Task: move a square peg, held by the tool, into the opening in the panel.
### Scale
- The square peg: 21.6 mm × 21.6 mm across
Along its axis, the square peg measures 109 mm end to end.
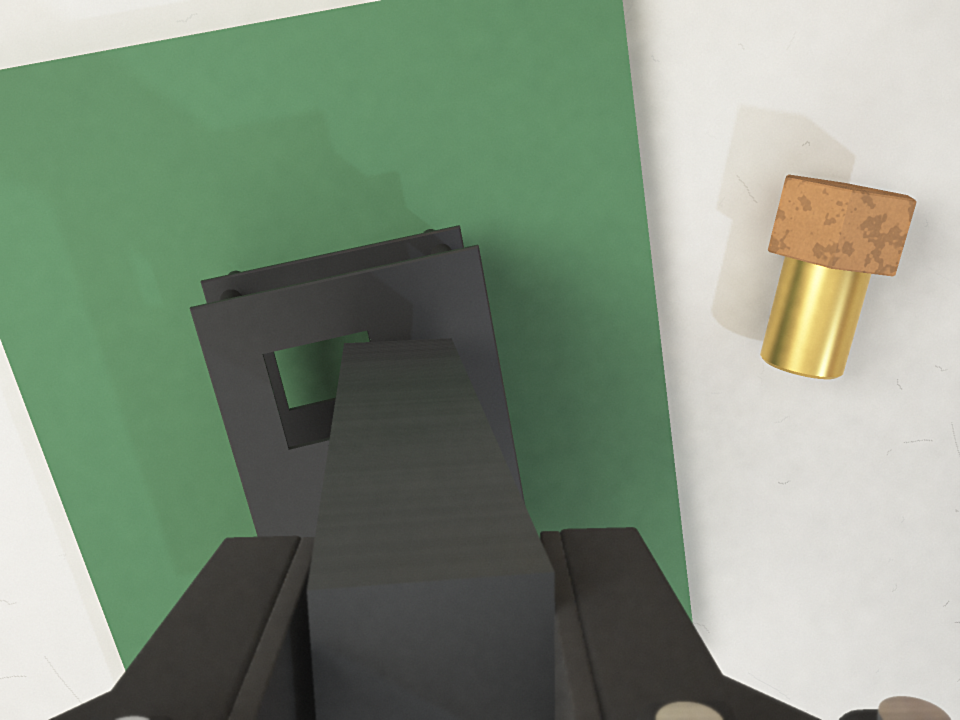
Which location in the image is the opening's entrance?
(327,390)
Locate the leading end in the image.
(400,392)
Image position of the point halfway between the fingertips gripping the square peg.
(433,600)
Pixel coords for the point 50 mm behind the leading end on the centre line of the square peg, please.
(410,474)
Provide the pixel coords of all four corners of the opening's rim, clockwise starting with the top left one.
(262,354), (368,330), (389,425), (288,449)
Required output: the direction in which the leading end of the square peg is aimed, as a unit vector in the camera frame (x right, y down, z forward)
[-0.11, -0.21, 0.97]
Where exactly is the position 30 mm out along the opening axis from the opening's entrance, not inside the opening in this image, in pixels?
(333,447)
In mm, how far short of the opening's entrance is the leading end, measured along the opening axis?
9 mm
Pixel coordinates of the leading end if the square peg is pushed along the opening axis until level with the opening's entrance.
(395,377)
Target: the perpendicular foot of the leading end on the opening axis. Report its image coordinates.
(329,406)
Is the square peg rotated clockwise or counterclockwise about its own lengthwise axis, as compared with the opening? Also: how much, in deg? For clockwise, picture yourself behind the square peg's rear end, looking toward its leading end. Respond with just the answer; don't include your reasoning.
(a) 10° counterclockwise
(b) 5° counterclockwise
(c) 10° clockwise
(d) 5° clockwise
c
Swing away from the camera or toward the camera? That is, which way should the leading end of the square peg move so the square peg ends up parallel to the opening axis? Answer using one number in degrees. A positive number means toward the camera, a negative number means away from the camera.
7
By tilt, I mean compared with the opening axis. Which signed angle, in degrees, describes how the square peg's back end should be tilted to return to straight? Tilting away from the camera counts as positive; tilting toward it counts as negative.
+7°
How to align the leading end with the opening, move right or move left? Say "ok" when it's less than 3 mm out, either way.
Left
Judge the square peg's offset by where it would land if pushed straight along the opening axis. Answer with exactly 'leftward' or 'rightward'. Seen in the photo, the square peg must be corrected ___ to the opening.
leftward
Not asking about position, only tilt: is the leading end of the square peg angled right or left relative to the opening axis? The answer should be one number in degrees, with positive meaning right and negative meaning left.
3
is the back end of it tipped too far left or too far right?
left
